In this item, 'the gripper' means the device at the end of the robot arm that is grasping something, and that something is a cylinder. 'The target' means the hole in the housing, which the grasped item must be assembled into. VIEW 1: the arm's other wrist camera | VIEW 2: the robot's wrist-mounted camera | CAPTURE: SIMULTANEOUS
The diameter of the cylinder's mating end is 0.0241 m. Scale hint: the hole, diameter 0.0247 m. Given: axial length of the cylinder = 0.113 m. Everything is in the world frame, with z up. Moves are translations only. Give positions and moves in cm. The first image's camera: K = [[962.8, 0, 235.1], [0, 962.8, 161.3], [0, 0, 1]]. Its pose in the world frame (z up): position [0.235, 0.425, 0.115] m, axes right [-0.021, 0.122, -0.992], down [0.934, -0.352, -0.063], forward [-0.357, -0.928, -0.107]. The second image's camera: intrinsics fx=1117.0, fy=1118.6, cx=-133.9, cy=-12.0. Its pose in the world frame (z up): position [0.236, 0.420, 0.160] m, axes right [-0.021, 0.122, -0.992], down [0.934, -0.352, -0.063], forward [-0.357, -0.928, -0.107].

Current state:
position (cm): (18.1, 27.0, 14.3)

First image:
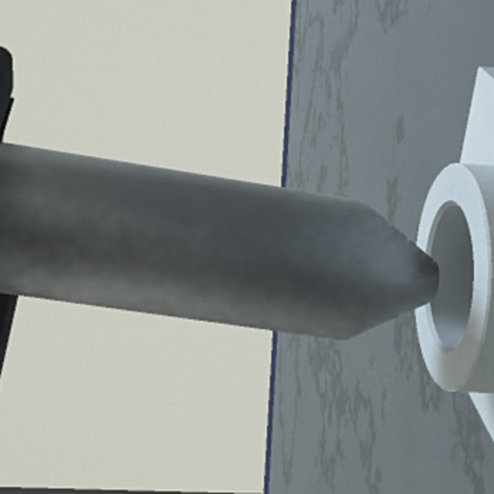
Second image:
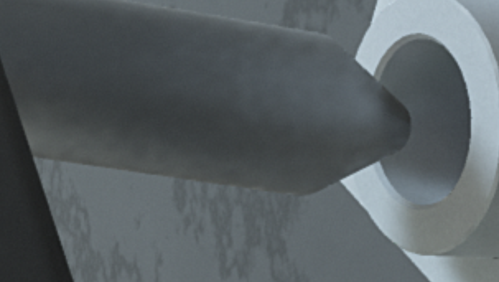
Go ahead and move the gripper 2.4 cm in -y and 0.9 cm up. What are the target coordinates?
(18.1, 24.6, 15.2)

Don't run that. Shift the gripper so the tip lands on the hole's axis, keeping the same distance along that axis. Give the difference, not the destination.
(-0.1, 0.1, 0.0)
